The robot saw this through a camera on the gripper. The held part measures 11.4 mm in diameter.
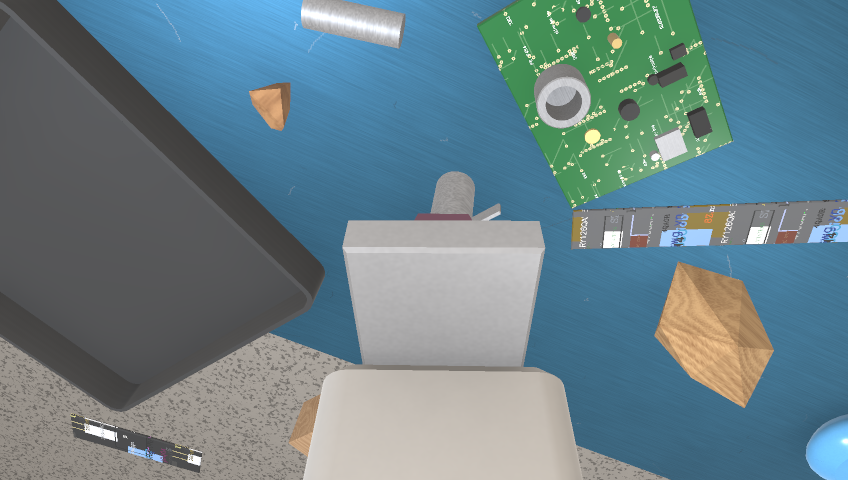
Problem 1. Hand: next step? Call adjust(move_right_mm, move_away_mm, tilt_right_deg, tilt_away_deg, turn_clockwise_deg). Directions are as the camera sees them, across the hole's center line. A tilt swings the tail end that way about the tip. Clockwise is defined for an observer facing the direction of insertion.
adjust(34.7, -8.2, 1, -4, 0)
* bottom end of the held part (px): [455, 188]
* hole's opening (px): [563, 103]
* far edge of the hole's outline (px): [563, 120]
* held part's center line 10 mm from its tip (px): [452, 207]
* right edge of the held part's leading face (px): [474, 186]
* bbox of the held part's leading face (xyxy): [436, 171, 474, 204]
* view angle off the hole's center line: 20.9°
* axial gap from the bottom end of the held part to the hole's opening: 37.0 mm
